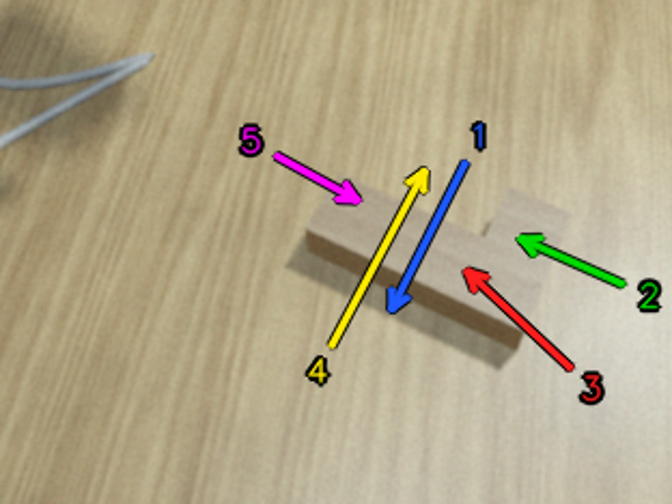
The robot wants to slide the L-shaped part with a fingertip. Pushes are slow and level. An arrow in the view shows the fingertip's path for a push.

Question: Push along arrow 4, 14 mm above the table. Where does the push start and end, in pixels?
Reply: From [332, 345] to [424, 171]

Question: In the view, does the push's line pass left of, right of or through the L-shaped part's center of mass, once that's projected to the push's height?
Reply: Left of it

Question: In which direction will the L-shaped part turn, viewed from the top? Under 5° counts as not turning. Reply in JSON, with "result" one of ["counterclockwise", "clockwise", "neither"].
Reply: {"result": "clockwise"}
